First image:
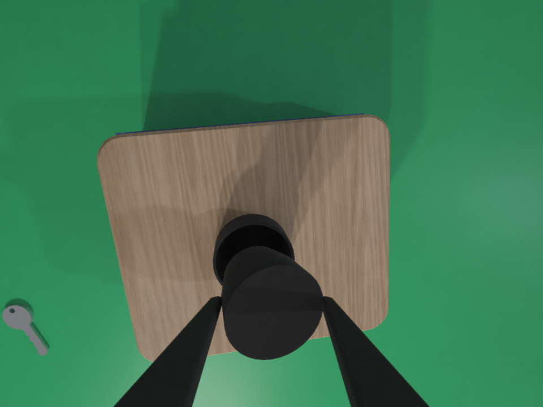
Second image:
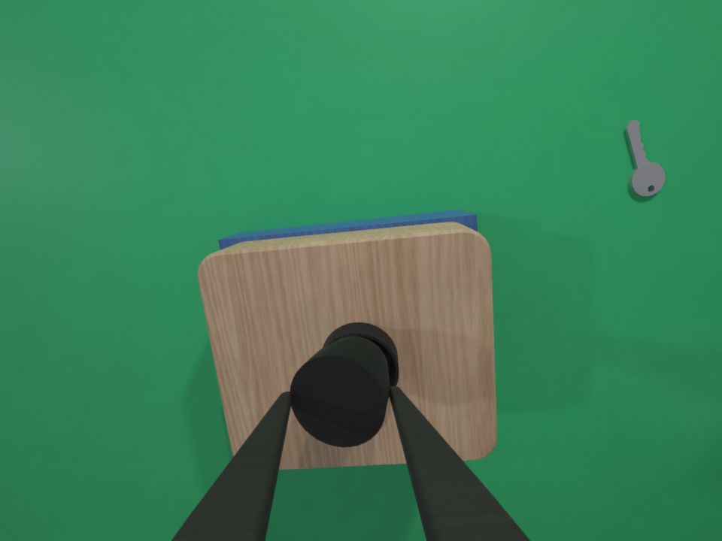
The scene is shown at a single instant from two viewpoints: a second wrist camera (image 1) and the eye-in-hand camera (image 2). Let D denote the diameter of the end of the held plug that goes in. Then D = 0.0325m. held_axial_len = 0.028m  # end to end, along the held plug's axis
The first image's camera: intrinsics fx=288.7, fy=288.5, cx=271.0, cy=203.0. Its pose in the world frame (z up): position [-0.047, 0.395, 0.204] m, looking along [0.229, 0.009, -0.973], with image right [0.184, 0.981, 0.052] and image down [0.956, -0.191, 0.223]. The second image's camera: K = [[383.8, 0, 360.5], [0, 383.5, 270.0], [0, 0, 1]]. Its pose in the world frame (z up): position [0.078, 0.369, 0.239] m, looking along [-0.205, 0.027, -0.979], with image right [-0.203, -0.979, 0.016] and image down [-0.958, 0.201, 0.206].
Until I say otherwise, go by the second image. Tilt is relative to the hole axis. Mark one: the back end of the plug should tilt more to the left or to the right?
right
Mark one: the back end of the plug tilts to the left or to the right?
left
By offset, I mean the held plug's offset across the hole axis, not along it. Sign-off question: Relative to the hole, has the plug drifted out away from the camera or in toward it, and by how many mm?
In toward the camera, 4.7 mm
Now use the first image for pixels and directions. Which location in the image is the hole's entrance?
(254, 261)
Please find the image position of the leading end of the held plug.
(255, 275)
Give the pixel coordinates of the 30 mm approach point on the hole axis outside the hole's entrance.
(260, 299)
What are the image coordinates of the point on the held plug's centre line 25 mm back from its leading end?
(273, 308)
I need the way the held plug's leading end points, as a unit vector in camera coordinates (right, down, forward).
[-0.30, -0.21, 0.93]
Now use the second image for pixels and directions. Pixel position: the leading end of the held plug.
(356, 366)
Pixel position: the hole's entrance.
(357, 372)
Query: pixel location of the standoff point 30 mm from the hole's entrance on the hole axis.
(351, 412)
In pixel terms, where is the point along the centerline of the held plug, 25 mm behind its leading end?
(339, 397)
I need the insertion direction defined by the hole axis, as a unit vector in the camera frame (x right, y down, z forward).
[0.06, -0.21, 0.98]
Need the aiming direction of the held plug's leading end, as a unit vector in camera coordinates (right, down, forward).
[0.23, -0.20, 0.95]
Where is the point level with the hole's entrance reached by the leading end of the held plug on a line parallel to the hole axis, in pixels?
(357, 362)
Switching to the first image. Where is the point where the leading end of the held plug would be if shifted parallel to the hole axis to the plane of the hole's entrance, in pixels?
(254, 271)
